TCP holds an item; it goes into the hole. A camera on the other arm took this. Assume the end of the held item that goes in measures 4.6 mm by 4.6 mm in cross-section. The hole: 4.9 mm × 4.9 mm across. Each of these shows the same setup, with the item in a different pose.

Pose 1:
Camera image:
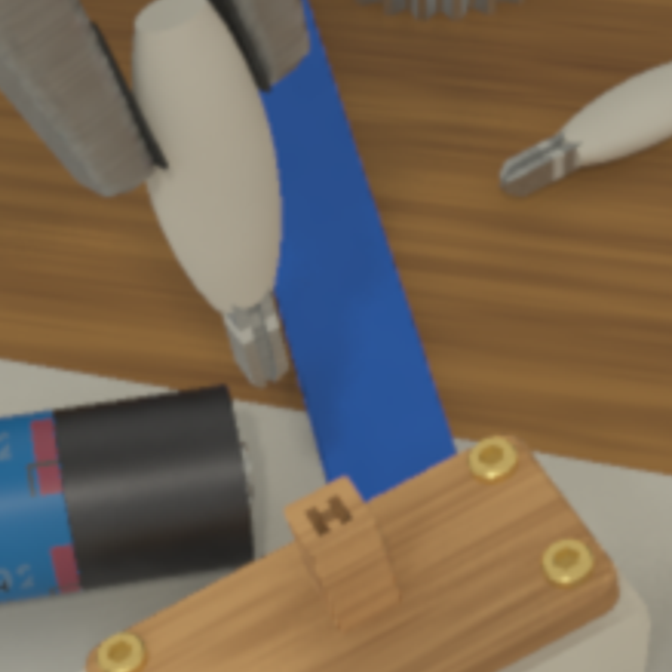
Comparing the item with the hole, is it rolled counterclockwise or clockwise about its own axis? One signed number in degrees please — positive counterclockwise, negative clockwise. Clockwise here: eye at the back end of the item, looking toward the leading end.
3.1
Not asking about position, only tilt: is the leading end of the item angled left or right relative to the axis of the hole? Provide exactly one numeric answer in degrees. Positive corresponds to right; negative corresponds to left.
-4.4
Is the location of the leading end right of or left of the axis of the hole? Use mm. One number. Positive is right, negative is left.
-1
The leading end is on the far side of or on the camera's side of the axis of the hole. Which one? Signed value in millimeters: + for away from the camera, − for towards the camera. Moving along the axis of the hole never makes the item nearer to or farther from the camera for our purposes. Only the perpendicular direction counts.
1
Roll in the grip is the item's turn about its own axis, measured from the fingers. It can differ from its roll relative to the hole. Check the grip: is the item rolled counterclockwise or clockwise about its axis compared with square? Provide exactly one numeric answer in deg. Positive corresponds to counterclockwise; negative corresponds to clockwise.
-10.6
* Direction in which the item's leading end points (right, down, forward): [0.15, 0.53, 0.84]
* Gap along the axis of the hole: 26 mm

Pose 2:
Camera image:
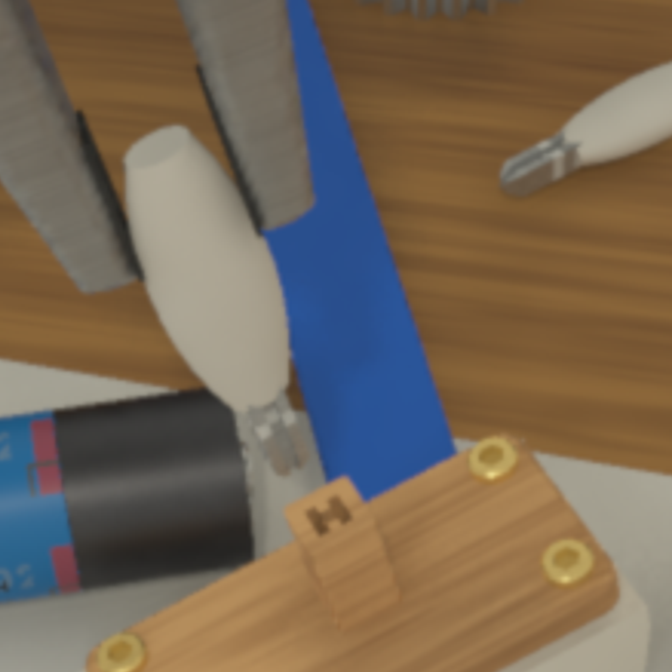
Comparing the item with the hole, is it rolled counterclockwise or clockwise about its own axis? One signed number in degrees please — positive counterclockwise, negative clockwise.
1.8
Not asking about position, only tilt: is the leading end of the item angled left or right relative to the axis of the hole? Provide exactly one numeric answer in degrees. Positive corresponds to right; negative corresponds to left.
1.0
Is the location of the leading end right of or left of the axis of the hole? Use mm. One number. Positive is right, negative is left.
-2
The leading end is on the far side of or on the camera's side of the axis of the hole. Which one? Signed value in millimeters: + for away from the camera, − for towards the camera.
0
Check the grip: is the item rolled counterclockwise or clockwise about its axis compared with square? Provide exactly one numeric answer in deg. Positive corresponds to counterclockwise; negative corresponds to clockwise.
12.8
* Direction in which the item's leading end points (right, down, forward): [0.25, 0.51, 0.82]
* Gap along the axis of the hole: 11 mm

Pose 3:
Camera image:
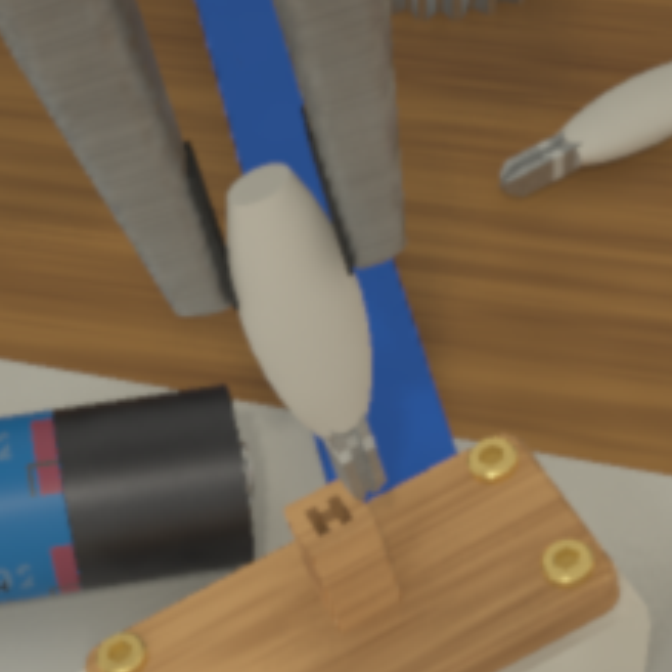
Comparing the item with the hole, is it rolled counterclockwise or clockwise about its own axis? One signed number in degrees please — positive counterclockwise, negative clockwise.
3.8
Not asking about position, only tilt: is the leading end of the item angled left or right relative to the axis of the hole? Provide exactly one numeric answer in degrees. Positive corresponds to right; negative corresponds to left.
0.1
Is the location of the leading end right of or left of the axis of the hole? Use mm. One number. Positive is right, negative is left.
5
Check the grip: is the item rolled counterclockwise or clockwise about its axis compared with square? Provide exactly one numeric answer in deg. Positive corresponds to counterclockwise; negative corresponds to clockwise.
19.3
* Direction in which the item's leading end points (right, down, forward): [0.23, 0.52, 0.82]
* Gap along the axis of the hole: 2 mm

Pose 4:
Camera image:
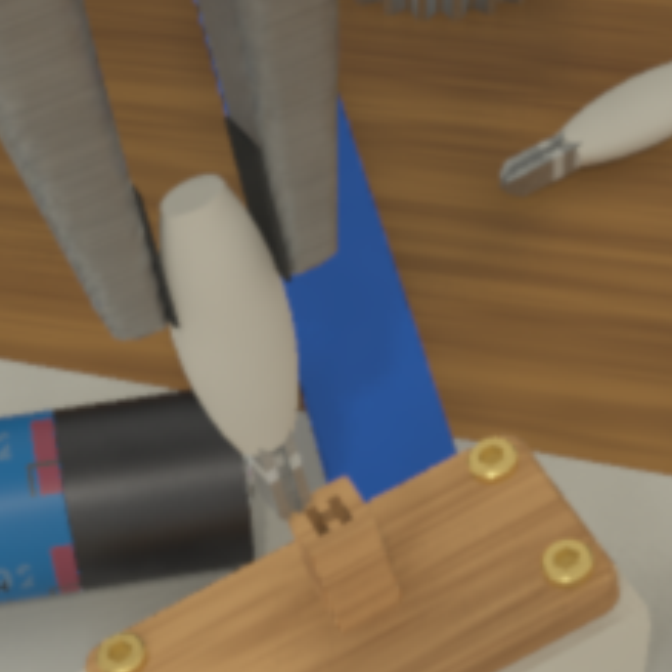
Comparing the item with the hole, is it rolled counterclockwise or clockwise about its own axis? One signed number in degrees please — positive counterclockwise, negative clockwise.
8.8
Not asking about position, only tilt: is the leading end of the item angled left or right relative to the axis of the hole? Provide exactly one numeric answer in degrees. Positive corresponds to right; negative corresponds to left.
-3.0
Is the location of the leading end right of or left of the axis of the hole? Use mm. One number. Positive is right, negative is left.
-4
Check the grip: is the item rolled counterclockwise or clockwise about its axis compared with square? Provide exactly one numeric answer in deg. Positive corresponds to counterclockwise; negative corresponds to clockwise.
8.6
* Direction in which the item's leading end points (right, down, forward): [0.19, 0.54, 0.82]
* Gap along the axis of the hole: 3 mm

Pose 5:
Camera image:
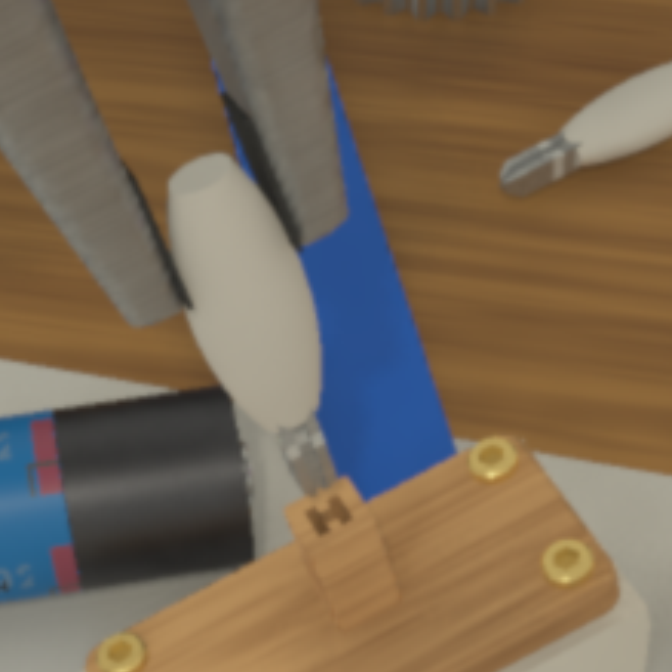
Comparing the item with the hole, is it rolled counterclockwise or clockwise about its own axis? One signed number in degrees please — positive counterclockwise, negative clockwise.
0.0
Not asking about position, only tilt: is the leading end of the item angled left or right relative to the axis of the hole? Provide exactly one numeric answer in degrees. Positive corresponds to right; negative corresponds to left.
0.0
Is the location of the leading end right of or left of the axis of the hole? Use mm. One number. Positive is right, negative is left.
0
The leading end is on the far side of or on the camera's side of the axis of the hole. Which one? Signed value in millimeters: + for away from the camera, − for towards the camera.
0
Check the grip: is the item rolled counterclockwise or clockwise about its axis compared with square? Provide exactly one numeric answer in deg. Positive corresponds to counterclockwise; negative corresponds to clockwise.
0.0
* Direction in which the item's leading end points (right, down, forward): [0.23, 0.52, 0.82]
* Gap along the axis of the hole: 6 mm

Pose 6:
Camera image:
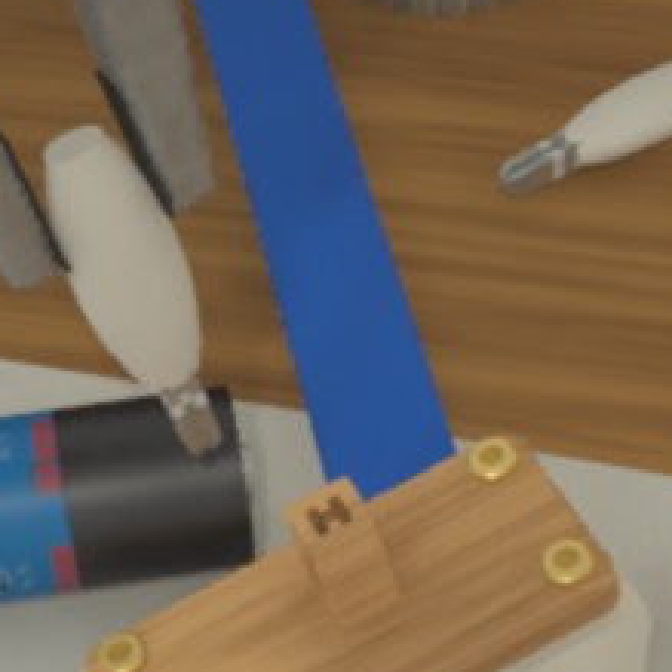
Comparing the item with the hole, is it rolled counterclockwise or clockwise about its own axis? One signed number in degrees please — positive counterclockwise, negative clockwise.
1.4
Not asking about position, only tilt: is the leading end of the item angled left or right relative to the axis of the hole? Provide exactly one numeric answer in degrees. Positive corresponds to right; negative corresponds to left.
0.0
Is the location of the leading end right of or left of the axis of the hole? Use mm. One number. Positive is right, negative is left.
-11
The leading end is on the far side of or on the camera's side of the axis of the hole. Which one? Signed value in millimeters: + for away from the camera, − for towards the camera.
19
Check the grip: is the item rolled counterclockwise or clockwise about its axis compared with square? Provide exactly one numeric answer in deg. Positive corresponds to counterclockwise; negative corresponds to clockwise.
1.4
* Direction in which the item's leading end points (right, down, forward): [0.24, 0.53, 0.81]
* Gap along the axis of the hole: 0 mm

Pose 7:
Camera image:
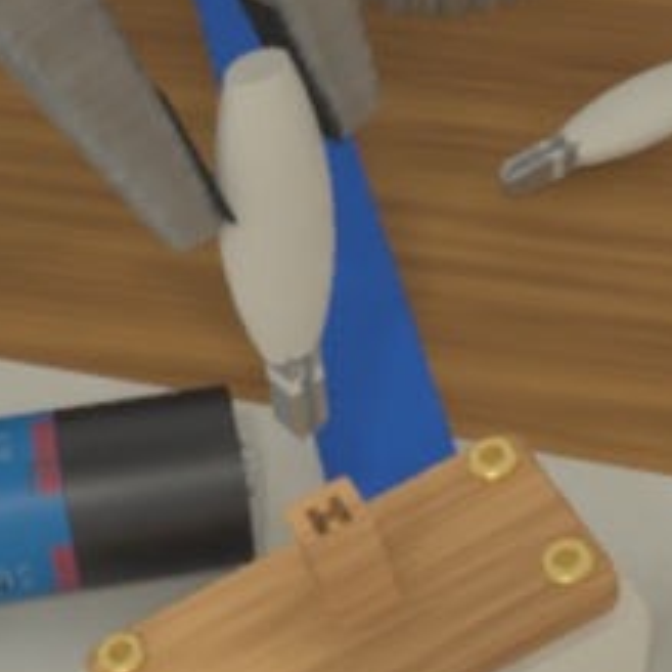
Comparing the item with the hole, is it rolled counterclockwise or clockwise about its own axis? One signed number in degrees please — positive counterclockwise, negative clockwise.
14.0
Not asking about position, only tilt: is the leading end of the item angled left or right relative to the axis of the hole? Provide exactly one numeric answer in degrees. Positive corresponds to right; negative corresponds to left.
-9.4
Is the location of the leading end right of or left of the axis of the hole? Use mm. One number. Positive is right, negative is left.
1
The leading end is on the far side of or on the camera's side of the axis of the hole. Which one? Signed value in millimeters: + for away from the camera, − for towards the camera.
1
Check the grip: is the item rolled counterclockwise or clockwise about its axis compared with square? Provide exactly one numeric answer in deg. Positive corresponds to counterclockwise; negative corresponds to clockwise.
5.4
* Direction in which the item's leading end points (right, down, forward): [0.08, 0.59, 0.80]
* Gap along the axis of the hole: 15 mm

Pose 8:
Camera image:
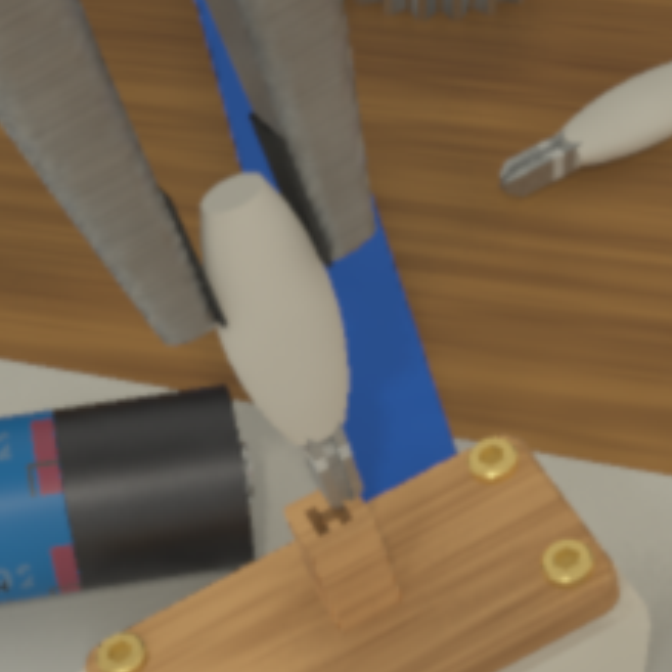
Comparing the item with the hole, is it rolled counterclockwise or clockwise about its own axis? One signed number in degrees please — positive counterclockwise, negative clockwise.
2.4
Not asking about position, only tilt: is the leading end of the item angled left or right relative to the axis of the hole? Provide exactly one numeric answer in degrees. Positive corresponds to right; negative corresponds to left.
0.0
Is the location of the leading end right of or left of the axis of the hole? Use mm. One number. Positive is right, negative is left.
2
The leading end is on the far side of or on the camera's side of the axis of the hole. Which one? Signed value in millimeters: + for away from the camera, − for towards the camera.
1
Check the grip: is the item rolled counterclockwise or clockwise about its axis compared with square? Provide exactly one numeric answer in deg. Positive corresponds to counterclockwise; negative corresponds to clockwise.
0.0
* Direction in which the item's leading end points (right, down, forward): [0.23, 0.52, 0.82]
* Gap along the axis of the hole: 2 mm
